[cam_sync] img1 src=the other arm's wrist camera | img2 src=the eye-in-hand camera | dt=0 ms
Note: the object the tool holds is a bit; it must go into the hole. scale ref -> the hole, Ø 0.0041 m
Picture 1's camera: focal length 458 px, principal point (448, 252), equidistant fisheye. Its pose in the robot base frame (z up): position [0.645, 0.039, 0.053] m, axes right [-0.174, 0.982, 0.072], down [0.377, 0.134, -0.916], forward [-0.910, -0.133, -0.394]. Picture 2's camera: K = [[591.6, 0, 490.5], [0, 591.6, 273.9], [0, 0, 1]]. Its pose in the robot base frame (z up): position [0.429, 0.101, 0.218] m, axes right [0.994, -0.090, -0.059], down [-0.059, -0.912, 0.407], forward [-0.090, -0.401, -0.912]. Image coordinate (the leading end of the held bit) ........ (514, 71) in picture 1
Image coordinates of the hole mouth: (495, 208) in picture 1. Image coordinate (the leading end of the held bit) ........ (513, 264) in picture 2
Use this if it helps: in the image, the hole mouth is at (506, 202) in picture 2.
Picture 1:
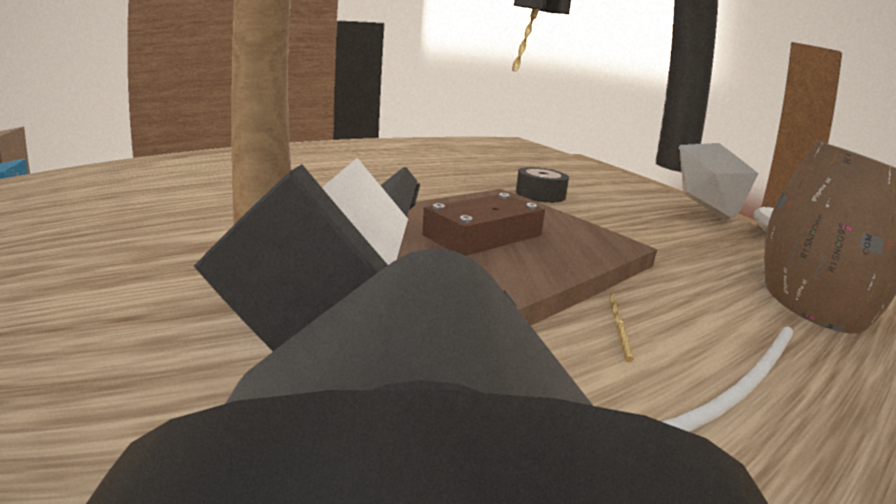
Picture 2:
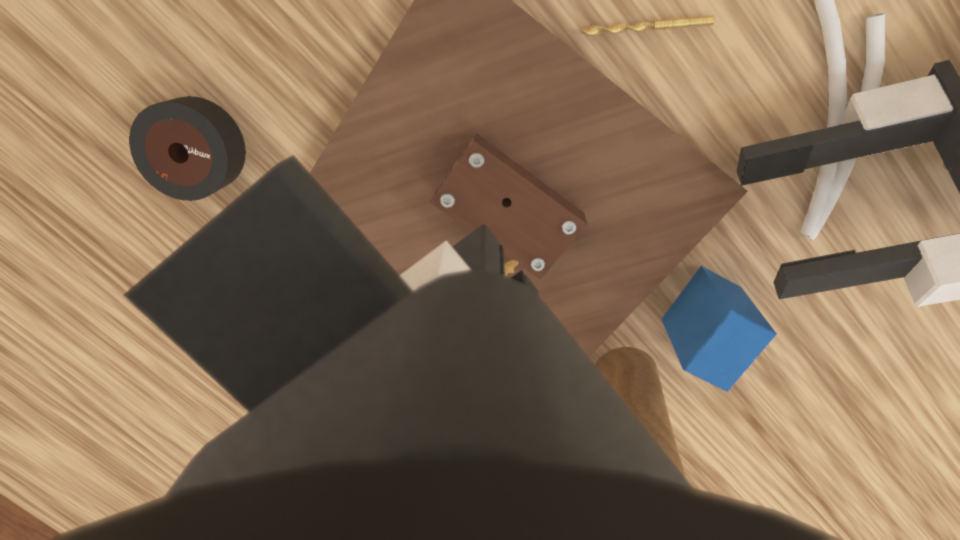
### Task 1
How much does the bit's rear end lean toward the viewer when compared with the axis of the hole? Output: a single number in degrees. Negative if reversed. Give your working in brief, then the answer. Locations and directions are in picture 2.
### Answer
Leading end at (513, 264)
10 mm back along its center line: (505, 270)
If it were straight, that would be at (512, 278)
The difference has a component of 6.2 px toward the viewer
At about 3.19 px/mm, that's 6.2 / 3.19 = 1.9 mm
Its rear end leans asin(1.9 / 10) = 11° that way, so its leading end points away from the viewer
Answer: 11
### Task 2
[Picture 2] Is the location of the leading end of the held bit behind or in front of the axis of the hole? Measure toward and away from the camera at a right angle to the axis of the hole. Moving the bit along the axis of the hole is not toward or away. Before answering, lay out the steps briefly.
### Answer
Picture 2: leading end at (513, 264), hole at (506, 202)
Picture 1: leading end at (514, 71), hole at (495, 208)
Let g be the gap along the axis, d the offset away from picture 2's camera, and s the offset to the right in picture 2
s ≈ 4.3 mm
In picture 2 it looks 18.2 mm out along the axis: 0.3 g + 0.95 d - 0.03 s = 18.2
In picture 1 it looks 67.3 mm out along the axis: 0.96 g + 0.06 d - 0.29 s = 67.3
Solving: g = 71.6 mm, d = -3.3 mm
Answer: In front
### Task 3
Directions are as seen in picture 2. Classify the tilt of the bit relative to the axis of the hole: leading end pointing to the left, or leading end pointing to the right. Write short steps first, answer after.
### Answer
Leading end at (513, 264)
10 mm back along its center line: (505, 270)
If it were straight, that would be at (512, 278)
The difference has a component of 7.1 px to the left
At about 3.49 px/mm, that's 7.1 / 3.49 = 2.0 mm
Its rear end leans asin(2.0 / 10) = 12° that way, so its leading end points to the right
Answer: Right
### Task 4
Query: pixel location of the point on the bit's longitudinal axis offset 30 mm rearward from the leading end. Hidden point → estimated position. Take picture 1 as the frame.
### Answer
(533, 15)
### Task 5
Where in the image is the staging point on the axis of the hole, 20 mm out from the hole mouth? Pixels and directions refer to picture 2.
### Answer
(504, 218)
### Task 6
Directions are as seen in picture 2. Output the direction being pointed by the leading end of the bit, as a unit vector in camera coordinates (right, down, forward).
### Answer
[0.25, -0.20, 0.95]
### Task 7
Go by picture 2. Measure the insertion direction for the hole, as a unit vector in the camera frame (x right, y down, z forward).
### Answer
[0.06, -0.41, 0.91]
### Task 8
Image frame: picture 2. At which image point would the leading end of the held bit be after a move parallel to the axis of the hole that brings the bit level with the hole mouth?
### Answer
(517, 196)
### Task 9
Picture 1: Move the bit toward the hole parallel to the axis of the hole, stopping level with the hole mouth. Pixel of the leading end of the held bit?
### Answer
(499, 212)
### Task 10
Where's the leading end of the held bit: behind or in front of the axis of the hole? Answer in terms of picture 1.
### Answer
In front
